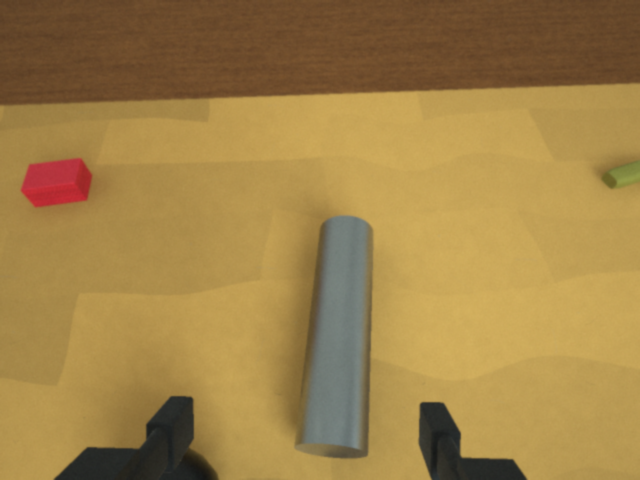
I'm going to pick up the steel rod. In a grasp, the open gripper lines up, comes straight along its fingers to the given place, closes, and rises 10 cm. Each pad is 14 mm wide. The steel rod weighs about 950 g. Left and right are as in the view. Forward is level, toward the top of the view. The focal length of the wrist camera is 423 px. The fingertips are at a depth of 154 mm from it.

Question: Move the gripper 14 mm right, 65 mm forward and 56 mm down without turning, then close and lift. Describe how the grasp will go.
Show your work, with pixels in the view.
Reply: Open fingertips: (265, 320) and (412, 322)
Their height above the table: 17 mm
Way in: clear.
The fingers overlap it by 29 mm from their tips.
Width at the pads: 34 mm
Once gripped, the pads press on it about 5° from head-on.
Weight: about 950 g
Center of mass: (339, 324)
The pads can hold that.
Answer: It's held firmly, and lifts cleanly.

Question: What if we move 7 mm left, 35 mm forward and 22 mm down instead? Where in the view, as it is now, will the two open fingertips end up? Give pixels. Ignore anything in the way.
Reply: (204, 349) and (384, 352)

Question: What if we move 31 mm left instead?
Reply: (109, 418) and (331, 424)

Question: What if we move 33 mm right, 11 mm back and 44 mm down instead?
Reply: (290, 469) and (481, 475)

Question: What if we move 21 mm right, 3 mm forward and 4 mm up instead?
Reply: (249, 406) and (477, 412)

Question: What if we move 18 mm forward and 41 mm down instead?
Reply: (223, 399) and (398, 403)

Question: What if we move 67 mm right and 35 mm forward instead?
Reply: (370, 326) and (572, 330)

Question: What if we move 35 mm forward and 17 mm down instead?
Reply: (217, 344) and (401, 348)

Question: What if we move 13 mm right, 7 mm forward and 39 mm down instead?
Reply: (247, 422) and (430, 427)
